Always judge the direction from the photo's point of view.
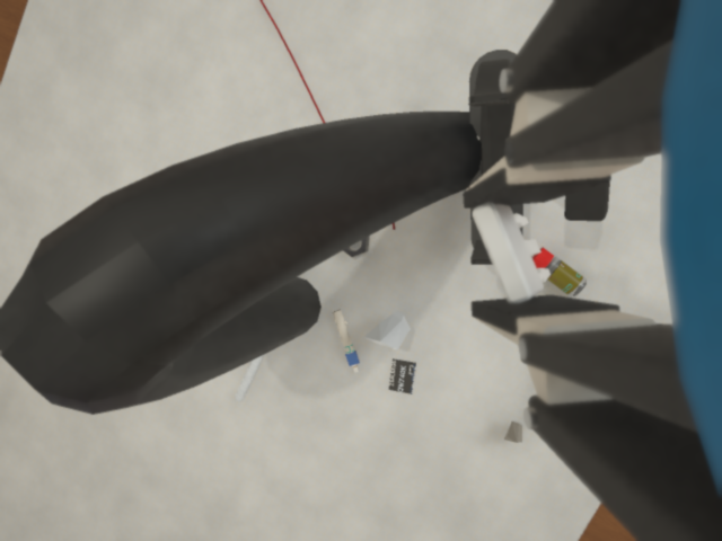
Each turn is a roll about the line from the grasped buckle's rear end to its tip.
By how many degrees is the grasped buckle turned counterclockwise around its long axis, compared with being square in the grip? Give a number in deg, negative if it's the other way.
18
